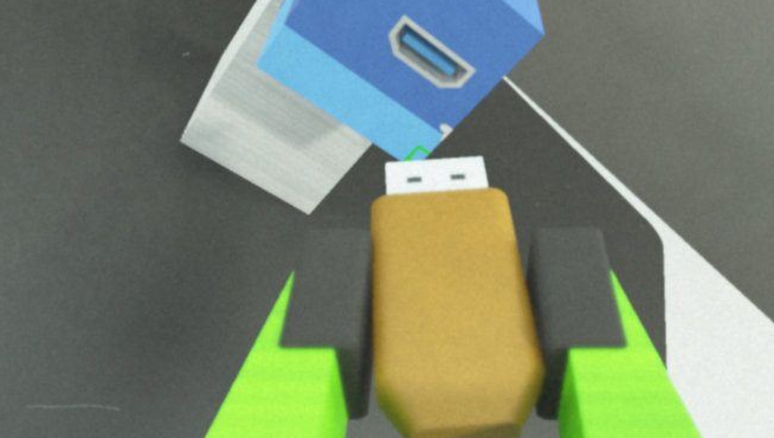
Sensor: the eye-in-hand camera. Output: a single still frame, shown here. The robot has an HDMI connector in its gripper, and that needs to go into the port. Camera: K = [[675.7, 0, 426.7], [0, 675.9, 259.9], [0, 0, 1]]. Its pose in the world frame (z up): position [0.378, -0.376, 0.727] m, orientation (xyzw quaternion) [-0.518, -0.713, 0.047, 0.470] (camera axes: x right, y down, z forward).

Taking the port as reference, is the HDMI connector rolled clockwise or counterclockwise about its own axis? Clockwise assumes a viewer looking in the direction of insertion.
Counterclockwise

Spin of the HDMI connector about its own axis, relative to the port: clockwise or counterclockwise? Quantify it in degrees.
Counterclockwise, 40°

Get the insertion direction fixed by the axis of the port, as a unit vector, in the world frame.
[-1.00, 0.00, 0.00]

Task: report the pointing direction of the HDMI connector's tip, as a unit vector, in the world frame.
[-0.99, -0.11, 0.00]

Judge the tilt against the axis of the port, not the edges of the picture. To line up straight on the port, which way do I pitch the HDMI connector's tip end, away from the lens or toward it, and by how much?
Away from the lens, 4°

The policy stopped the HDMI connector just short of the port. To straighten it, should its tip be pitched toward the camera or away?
Its tip should be pitched away from the camera.

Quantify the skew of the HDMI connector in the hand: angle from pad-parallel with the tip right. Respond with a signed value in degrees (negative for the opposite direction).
-5

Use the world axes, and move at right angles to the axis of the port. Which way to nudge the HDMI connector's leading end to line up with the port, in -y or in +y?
-y

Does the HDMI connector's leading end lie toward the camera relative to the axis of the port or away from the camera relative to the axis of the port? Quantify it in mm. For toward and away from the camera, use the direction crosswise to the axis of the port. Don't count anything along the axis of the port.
Away, 1.5 mm

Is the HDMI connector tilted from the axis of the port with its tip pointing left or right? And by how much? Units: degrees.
Left, 5°

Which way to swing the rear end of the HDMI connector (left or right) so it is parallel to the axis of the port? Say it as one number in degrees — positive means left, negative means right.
+5

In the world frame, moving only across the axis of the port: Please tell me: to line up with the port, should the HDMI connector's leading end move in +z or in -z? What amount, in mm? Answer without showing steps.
+z, 0.4 mm

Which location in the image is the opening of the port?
x=428, y=57

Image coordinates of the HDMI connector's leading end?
x=434, y=170

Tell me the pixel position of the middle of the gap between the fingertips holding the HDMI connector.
x=450, y=267

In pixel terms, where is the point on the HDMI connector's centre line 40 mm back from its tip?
x=462, y=412

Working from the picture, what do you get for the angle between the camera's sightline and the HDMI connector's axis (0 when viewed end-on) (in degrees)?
41°

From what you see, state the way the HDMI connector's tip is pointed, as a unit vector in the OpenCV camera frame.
[-0.07, -0.74, 0.67]

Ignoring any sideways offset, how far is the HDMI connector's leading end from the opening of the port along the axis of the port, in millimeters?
31.9 mm

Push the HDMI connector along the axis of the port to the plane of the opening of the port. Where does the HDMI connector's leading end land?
x=436, y=65

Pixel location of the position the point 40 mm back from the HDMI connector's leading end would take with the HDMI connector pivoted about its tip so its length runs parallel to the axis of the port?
x=428, y=398
